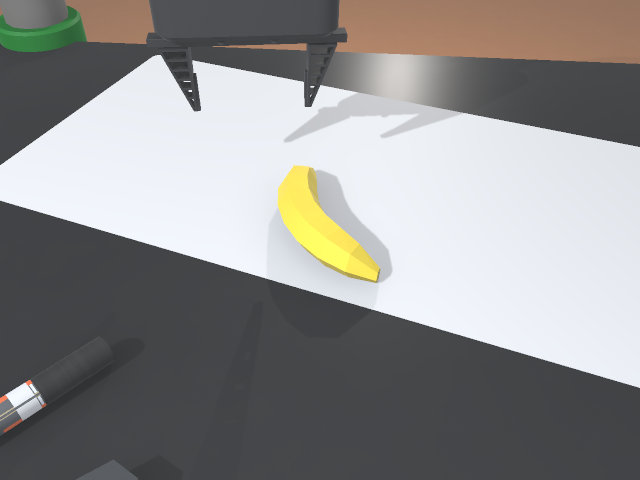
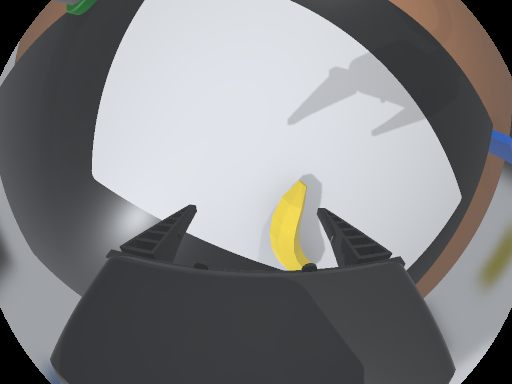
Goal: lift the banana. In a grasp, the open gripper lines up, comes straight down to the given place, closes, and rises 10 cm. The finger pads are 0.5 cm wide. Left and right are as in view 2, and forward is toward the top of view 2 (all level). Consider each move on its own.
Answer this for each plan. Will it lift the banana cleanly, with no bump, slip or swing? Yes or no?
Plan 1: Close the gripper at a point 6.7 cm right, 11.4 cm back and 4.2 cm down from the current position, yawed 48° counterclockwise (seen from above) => No
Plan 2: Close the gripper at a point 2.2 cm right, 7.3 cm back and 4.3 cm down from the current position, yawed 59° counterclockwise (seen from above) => No
